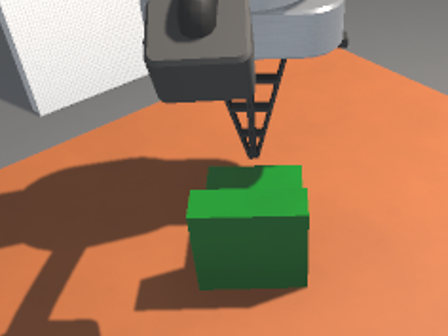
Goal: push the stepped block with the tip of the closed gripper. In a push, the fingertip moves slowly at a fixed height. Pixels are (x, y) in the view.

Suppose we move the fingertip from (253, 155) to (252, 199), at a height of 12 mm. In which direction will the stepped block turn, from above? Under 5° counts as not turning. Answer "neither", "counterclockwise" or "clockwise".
neither
